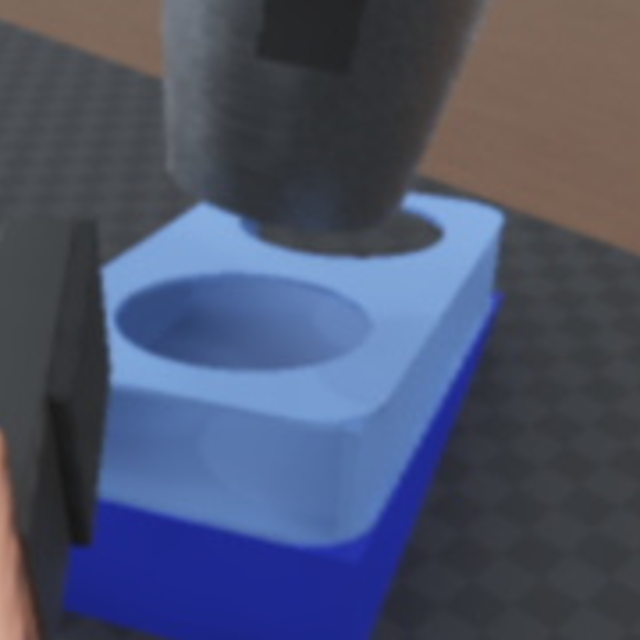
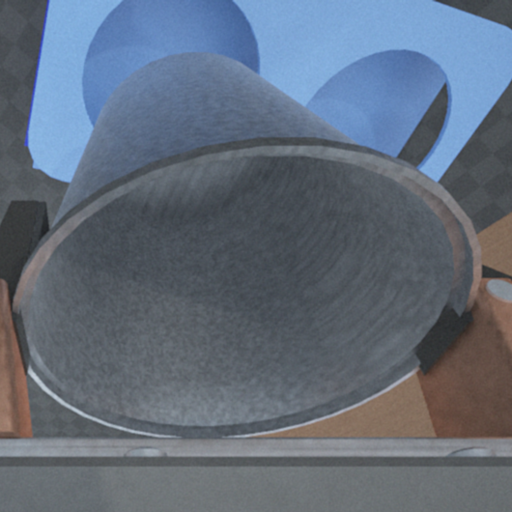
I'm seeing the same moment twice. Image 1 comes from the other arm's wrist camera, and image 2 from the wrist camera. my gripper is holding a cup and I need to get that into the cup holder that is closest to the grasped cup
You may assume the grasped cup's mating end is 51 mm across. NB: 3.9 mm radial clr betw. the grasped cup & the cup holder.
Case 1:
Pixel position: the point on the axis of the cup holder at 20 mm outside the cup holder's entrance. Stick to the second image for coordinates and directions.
(185, 102)

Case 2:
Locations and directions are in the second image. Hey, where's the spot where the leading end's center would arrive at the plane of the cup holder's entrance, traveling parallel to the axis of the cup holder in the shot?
(162, 110)

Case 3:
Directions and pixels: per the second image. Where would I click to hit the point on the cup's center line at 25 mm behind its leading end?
(197, 200)

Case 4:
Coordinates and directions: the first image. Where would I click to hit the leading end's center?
(284, 180)

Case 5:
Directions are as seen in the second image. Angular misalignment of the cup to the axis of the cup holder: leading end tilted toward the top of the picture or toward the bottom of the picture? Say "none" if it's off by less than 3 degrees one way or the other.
up

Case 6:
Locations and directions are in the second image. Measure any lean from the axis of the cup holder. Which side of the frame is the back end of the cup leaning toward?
Left

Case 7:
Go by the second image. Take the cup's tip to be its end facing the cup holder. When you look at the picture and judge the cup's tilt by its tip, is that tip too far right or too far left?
The tip is too far right.

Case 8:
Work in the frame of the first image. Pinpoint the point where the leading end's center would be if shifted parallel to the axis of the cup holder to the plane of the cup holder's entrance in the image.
(277, 323)

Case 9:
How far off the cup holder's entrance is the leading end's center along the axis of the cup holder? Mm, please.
33.4 mm

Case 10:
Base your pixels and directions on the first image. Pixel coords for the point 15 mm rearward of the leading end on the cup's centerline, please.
(297, 113)

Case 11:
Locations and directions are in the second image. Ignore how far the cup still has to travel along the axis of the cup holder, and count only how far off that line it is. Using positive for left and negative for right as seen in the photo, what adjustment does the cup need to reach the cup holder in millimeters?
-2.4 mm

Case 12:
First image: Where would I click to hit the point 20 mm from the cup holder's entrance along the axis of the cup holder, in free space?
(245, 233)

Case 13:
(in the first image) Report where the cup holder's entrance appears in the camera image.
(242, 317)

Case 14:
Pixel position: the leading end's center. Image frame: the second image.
(184, 147)

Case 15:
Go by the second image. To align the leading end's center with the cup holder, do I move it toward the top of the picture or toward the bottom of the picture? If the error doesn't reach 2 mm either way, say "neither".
up

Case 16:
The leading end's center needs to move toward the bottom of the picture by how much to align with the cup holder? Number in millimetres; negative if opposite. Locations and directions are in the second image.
-8.3

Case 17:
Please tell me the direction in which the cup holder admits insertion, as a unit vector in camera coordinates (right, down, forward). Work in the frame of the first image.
[-0.03, 0.91, 0.42]

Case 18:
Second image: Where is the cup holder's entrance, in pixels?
(171, 84)

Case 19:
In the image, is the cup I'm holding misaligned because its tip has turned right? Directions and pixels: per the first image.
No

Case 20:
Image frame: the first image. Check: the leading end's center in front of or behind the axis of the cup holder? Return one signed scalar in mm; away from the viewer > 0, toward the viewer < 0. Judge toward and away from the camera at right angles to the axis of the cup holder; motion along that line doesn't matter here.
-3.1

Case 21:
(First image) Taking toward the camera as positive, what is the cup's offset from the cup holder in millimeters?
3.1 mm
